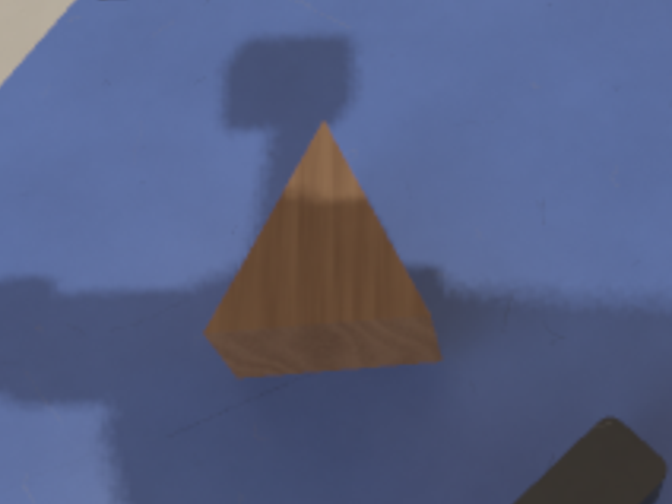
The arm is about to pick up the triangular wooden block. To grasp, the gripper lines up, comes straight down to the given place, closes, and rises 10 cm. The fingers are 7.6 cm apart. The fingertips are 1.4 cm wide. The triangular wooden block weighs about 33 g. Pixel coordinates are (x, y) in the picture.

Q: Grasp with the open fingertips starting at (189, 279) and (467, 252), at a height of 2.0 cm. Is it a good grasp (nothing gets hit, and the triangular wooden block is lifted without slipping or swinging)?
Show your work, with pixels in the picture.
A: Way in: clear.
The fingers overlap it by 0.8 cm from their tips.
Width at the pads: 4.4 cm
Once gripped, the pads press on it about 25° from head-on.
Weight: about 33 g
Center of mass: (331, 277), 0.0 cm horizontally from the middle of where it's gripped
The pads can hold that.
Answer: Yes
